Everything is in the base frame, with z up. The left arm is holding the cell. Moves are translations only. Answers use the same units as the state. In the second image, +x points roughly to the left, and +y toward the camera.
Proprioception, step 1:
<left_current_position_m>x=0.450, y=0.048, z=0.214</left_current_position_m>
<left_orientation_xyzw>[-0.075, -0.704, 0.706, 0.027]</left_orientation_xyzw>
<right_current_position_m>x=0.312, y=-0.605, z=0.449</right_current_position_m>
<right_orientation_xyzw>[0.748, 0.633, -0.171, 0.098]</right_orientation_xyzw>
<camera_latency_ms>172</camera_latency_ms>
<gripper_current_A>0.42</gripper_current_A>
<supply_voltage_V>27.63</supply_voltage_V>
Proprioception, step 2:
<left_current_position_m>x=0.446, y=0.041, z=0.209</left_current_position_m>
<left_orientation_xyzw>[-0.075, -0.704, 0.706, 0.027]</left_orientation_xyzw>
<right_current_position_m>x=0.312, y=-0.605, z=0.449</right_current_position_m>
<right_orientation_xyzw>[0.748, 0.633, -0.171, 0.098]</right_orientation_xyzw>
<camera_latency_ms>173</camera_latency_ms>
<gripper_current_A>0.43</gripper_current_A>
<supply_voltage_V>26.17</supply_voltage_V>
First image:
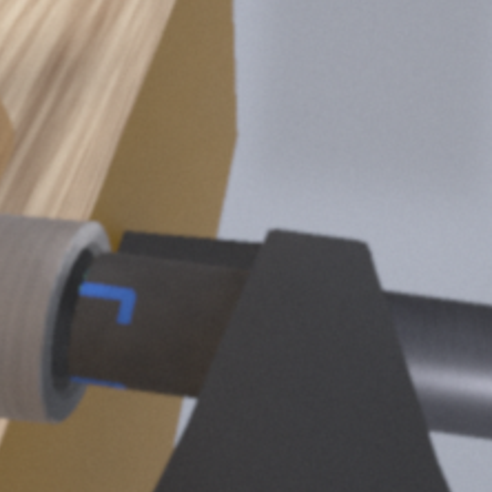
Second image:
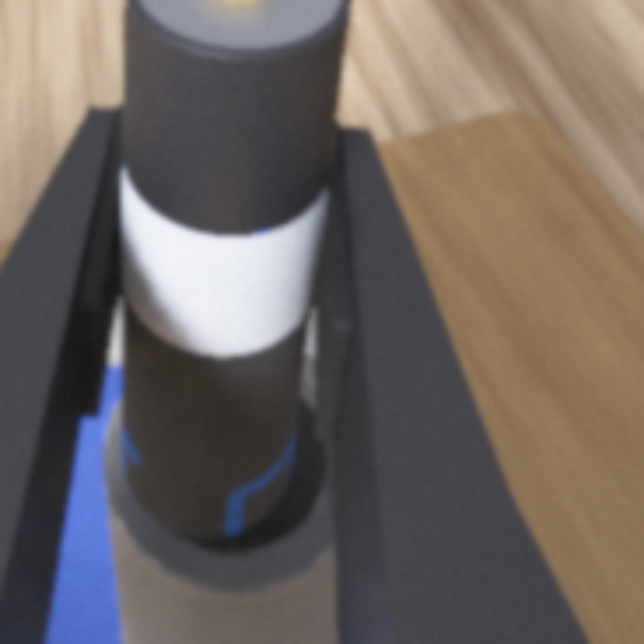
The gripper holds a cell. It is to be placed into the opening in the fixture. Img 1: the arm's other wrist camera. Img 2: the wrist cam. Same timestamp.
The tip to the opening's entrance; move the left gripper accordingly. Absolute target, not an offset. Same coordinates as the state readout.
x=0.442, y=0.040, z=0.207
